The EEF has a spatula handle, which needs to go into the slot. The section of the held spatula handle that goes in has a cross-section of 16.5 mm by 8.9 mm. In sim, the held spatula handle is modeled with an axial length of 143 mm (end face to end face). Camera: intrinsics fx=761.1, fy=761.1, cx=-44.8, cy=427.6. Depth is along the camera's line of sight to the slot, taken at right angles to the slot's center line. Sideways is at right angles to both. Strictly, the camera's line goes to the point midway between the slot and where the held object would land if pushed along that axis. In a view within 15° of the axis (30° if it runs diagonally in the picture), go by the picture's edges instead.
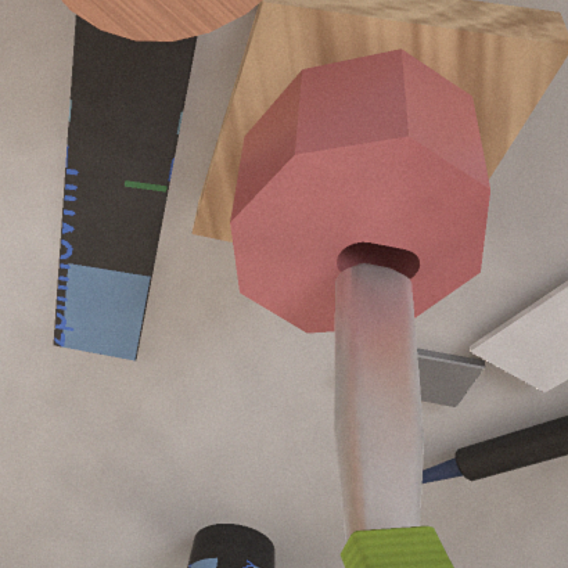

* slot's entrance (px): (377, 263)
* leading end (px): (372, 274)
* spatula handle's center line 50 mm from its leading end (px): (377, 428)
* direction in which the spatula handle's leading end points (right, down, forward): [0.31, -0.74, 0.60]
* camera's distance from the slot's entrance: 21.0 cm
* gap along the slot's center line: 0.2 mm
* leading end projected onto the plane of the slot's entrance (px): (372, 274)
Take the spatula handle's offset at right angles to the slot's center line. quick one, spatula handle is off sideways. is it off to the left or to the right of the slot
to the left
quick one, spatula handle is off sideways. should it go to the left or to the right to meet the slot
to the right
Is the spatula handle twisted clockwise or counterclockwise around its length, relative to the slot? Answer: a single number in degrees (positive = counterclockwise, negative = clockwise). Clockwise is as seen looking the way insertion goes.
0
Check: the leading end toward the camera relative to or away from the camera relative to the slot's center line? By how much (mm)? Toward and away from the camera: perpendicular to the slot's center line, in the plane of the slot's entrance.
away, 2.9 mm
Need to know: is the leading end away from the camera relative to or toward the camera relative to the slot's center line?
away
